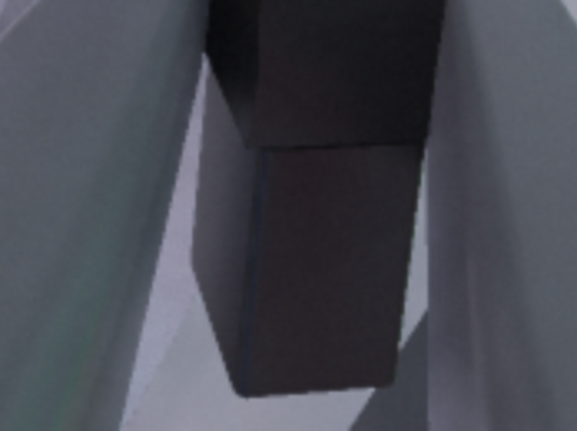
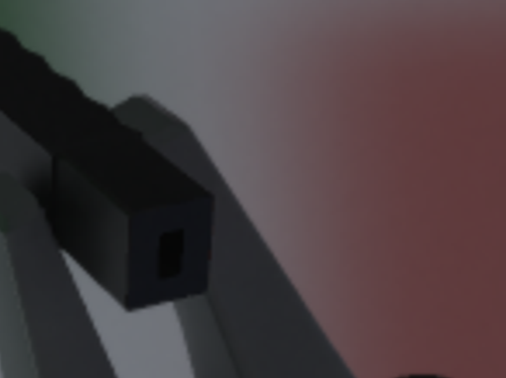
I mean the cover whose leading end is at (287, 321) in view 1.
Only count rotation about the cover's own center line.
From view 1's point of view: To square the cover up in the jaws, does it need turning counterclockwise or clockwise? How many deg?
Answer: clockwise, 20 degrees
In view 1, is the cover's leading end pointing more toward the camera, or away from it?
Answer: away
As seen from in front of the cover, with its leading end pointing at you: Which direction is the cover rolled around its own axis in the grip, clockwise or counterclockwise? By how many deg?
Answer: clockwise, 20 degrees
